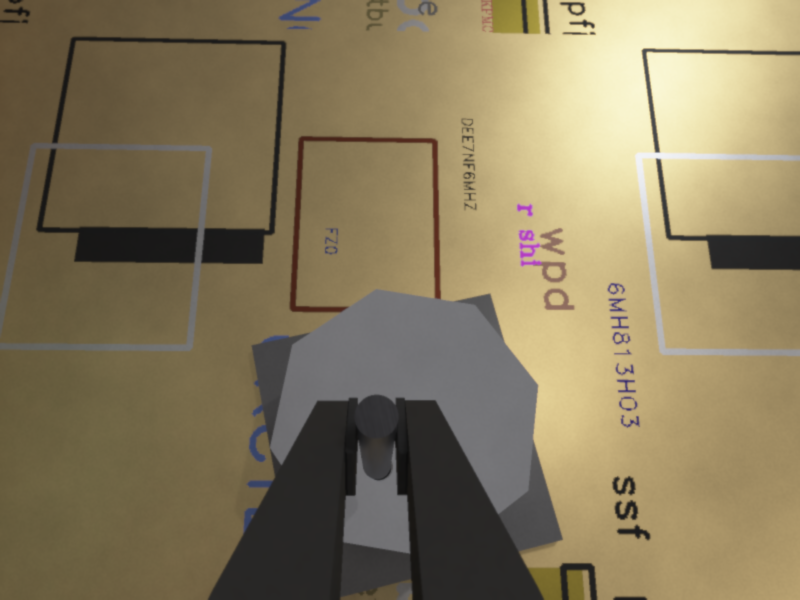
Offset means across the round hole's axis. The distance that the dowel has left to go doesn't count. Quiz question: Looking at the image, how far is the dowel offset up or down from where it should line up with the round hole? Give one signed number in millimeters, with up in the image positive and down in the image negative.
-2 mm
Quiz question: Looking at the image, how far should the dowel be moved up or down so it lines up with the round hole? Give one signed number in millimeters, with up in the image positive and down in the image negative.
+2 mm
